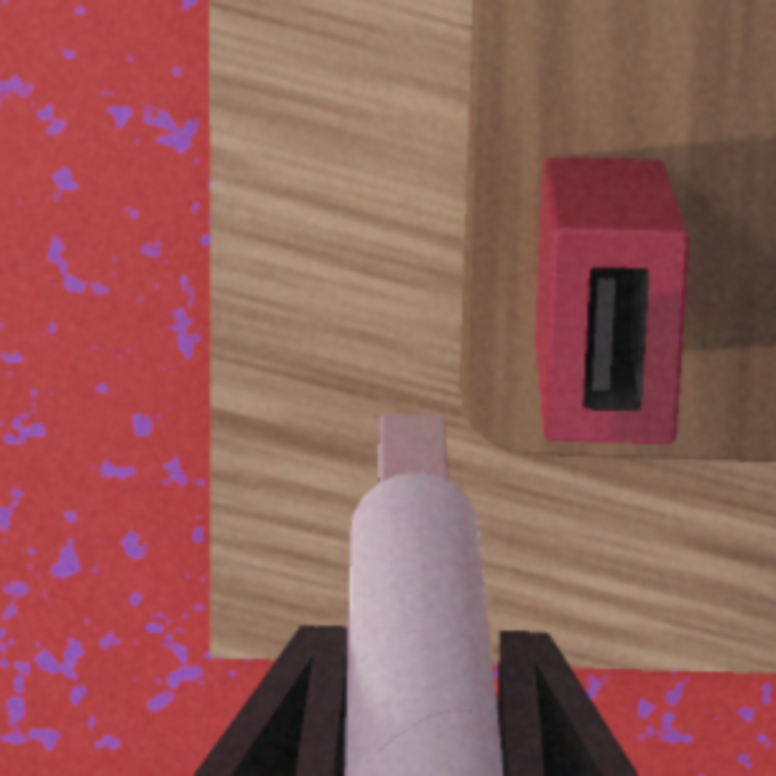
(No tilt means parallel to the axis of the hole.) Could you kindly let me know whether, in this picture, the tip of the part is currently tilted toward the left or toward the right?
The tip is tilted toward the left.
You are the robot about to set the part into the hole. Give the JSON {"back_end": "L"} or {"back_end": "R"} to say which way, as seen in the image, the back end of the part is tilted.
{"back_end": "R"}
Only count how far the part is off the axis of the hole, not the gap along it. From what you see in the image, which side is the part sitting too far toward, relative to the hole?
The left
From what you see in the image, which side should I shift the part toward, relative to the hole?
The right
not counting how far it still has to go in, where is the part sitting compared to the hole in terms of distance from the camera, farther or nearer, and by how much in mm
farther, 2.8 mm
